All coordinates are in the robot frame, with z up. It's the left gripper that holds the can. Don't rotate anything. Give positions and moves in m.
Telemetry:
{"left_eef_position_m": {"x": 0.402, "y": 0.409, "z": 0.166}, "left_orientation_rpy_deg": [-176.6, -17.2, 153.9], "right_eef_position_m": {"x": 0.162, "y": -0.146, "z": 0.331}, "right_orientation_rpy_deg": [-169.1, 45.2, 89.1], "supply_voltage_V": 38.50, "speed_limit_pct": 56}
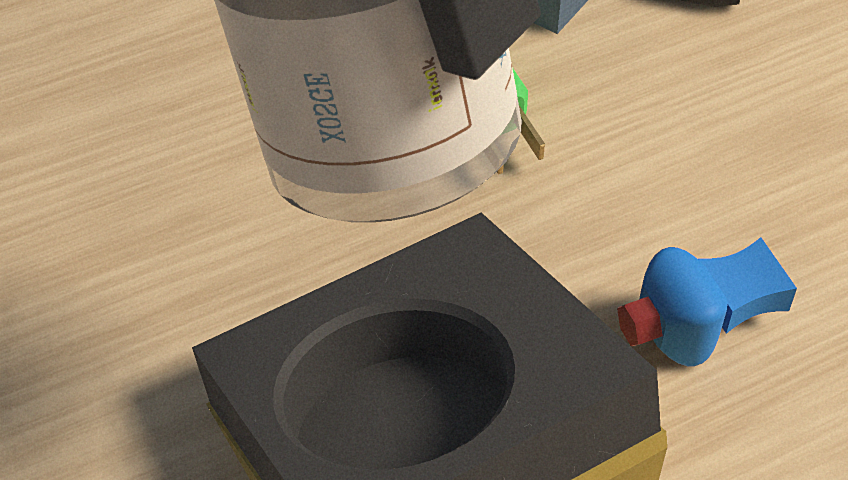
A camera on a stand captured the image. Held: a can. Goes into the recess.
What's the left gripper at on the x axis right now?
0.402

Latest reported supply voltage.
38.50 V
